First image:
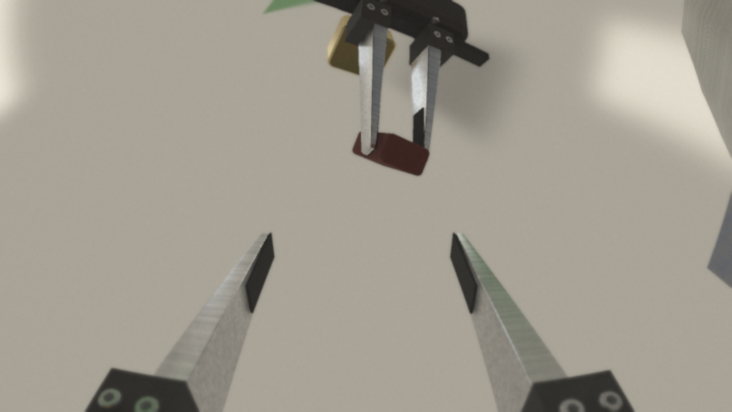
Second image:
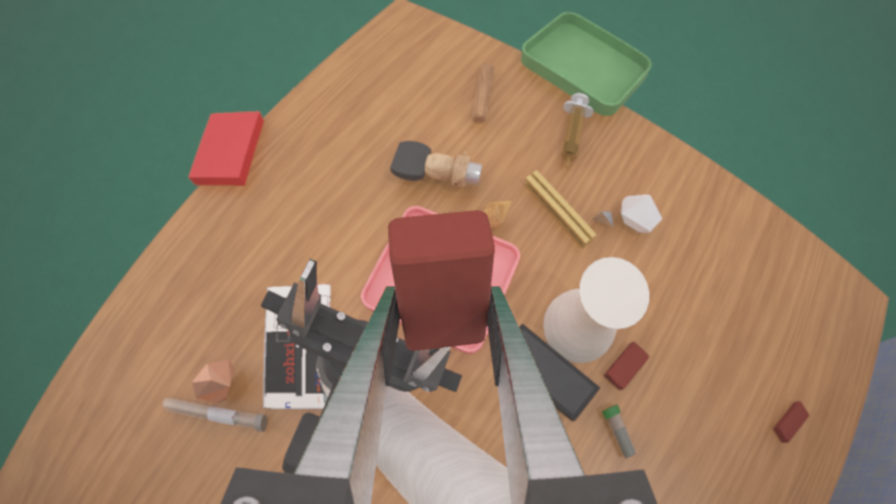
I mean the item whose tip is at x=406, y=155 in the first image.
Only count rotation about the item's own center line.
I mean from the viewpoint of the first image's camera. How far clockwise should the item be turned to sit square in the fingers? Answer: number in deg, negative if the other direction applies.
-7
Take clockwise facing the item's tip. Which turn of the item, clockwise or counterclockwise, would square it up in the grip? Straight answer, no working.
Counterclockwise
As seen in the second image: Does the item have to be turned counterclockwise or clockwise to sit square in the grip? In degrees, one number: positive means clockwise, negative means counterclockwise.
7
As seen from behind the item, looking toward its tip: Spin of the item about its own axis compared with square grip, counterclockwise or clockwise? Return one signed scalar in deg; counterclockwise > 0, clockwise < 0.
7
